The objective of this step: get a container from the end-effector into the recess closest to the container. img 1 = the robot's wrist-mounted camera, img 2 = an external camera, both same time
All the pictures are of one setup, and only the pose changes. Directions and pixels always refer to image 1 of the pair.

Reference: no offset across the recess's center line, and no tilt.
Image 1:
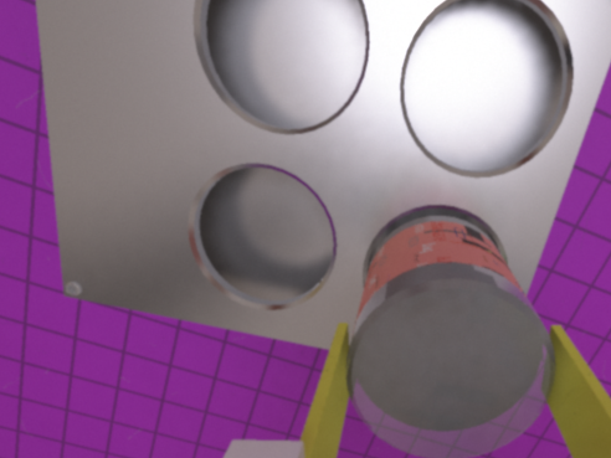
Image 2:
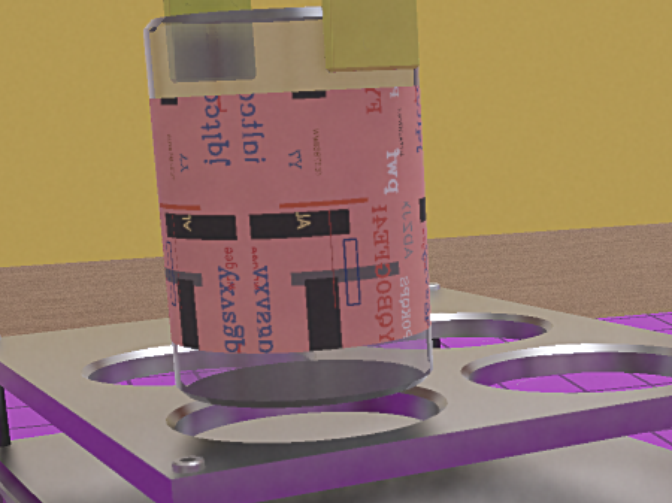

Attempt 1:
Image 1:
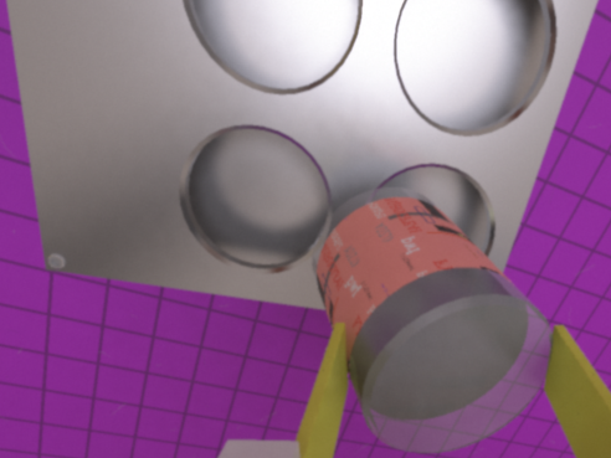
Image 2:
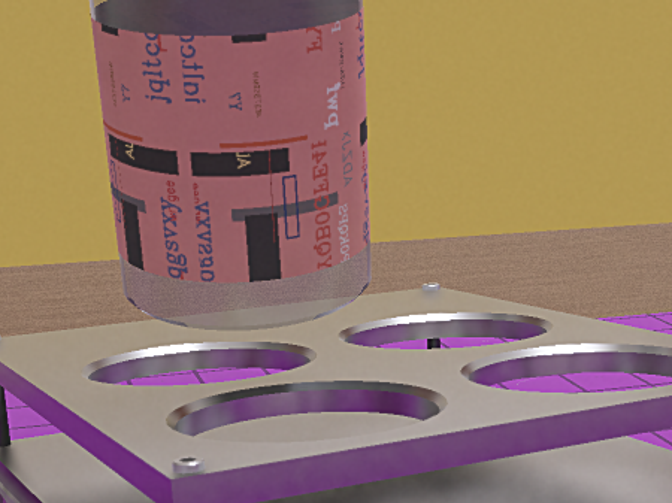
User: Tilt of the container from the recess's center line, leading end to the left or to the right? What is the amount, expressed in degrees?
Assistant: Left, 9°
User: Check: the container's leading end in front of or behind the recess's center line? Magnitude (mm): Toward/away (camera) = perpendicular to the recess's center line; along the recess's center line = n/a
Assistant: In front, 9.1 mm
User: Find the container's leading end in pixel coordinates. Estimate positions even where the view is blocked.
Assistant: (382, 255)
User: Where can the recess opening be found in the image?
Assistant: (427, 235)
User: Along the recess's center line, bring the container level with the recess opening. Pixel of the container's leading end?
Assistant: (377, 235)

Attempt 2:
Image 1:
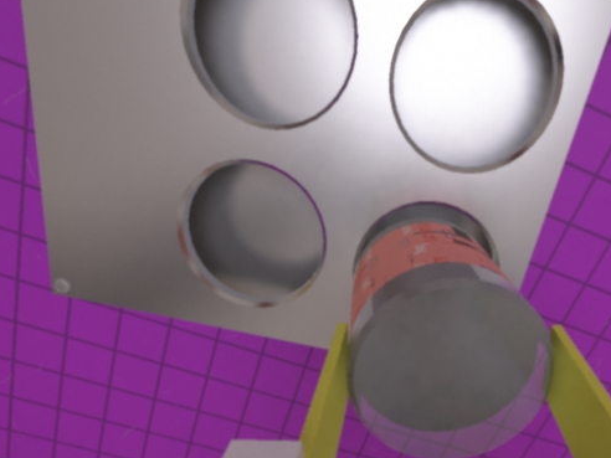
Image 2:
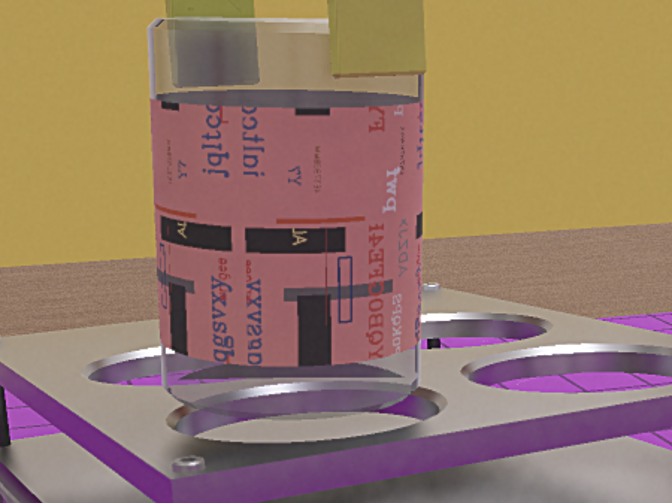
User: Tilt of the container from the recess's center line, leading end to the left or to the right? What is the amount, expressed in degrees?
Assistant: Left, 5°
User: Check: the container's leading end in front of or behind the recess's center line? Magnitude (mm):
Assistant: Behind, 2.3 mm
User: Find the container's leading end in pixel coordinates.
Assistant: (421, 285)
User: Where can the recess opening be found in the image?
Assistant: (425, 275)
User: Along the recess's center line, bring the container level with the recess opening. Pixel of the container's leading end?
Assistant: (421, 281)

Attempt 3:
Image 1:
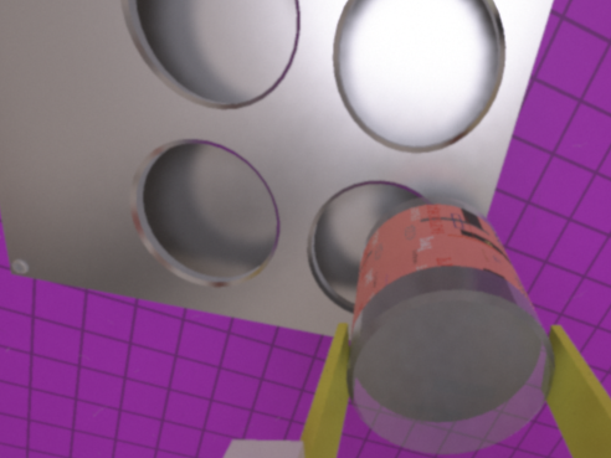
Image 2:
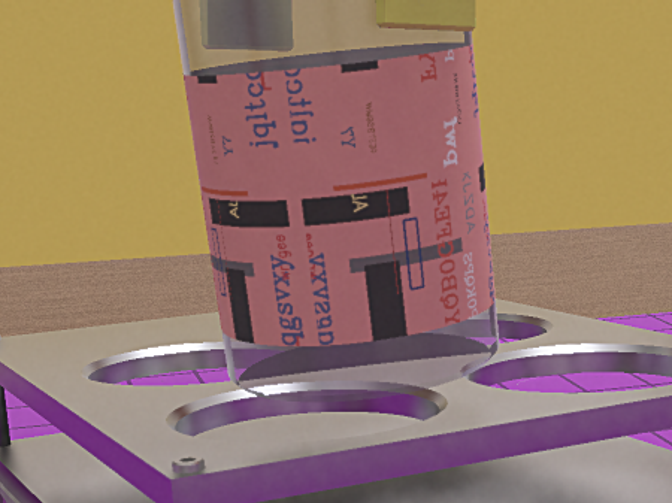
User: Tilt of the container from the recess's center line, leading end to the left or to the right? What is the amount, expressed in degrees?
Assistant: Left, 1°
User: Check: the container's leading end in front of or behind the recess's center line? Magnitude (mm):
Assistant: In front, 0.3 mm
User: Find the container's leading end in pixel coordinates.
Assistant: (430, 263)
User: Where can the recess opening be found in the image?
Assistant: (378, 254)
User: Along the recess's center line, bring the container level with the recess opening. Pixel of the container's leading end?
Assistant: (429, 253)

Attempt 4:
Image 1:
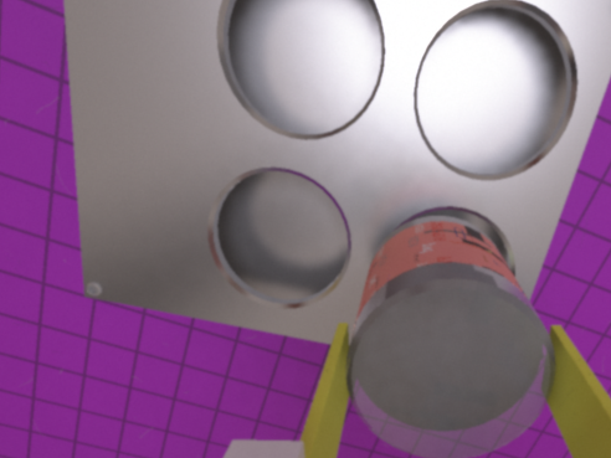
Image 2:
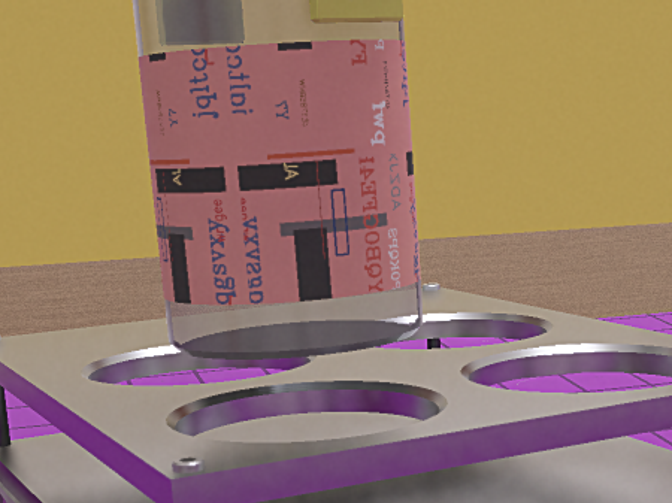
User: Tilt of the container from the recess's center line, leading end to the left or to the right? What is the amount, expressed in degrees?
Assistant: Right, 1°
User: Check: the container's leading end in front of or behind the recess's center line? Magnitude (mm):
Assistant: In front, 3.9 mm
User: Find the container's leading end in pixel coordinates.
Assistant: (435, 283)
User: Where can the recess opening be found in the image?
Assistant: (445, 277)
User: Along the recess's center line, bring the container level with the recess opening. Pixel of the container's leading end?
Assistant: (433, 272)
